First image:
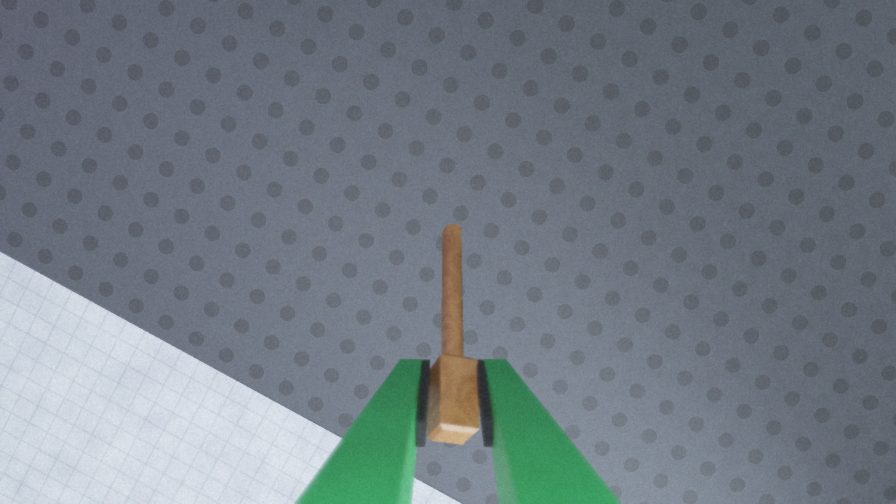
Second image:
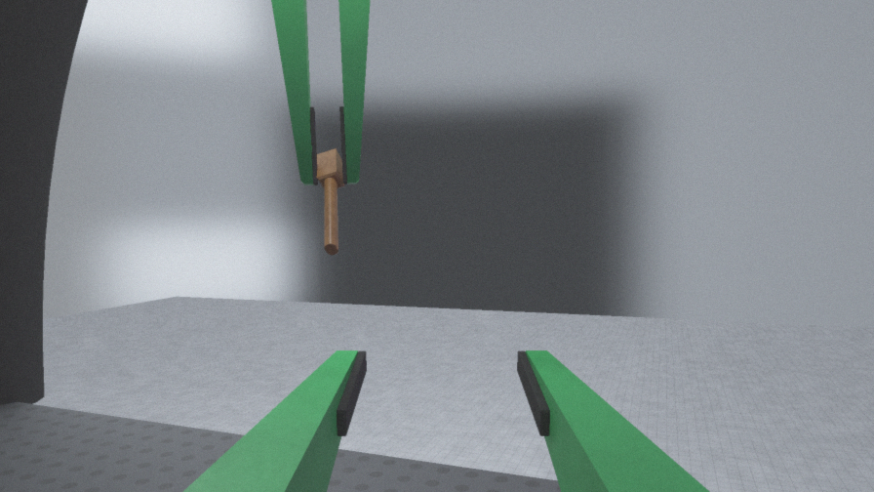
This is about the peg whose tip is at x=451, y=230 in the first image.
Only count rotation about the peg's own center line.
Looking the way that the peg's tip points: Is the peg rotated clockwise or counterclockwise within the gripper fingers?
Clockwise
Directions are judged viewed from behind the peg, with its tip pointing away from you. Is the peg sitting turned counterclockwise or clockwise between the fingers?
Clockwise
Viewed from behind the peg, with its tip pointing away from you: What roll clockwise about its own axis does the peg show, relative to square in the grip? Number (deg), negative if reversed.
20
